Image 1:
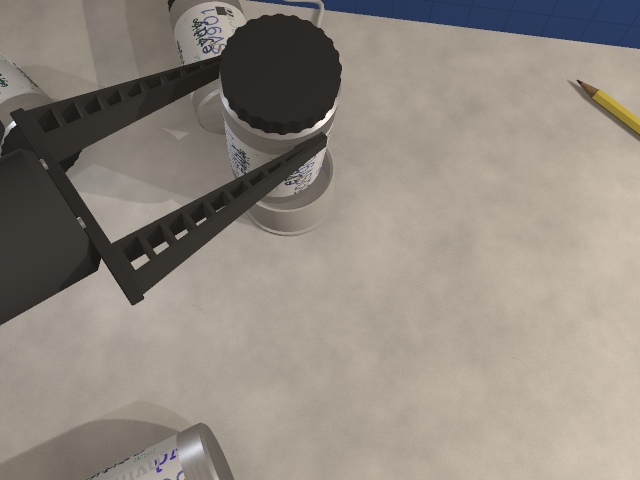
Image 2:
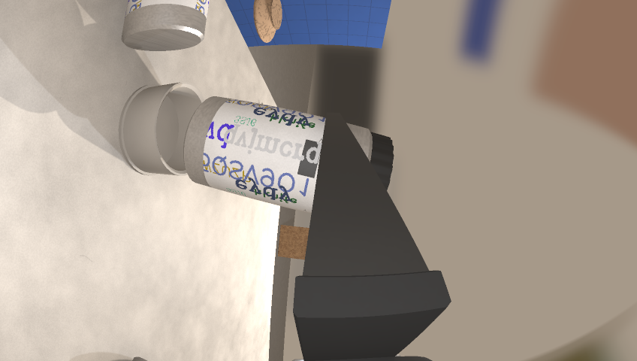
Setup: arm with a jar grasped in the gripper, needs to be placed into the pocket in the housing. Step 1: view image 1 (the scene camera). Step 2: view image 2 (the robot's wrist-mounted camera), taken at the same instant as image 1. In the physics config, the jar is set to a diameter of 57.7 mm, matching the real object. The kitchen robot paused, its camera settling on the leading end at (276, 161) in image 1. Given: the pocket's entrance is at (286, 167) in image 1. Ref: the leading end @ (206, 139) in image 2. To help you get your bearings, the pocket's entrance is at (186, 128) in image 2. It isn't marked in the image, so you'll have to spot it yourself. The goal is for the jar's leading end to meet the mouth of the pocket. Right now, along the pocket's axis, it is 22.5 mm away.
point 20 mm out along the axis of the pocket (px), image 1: (284, 152)
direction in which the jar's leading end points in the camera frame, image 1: [-0.10, 0.24, 0.97]
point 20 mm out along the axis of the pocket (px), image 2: (208, 128)
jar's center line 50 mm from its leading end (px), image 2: (277, 155)
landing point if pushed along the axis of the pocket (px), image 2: (180, 139)
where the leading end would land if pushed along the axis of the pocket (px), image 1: (278, 178)

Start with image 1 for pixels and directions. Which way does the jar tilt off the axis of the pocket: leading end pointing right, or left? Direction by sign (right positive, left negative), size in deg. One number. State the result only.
-5

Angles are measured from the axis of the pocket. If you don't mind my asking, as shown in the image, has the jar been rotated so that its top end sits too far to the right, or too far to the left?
Its top end sits 5° too far to the right.

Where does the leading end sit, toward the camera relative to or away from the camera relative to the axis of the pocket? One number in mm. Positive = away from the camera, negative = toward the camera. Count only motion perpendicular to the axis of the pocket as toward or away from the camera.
-7.9

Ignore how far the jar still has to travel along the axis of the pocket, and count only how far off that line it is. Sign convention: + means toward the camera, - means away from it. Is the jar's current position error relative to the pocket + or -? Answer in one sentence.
The error is +.

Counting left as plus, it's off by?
6.1 mm

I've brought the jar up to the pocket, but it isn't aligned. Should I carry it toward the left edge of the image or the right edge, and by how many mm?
The right edge, 6.1 mm

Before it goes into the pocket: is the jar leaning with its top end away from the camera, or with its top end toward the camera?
toward

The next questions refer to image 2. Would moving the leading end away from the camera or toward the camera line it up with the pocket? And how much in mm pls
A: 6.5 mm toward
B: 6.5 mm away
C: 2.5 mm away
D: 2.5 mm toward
B

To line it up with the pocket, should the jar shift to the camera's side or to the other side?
the other side
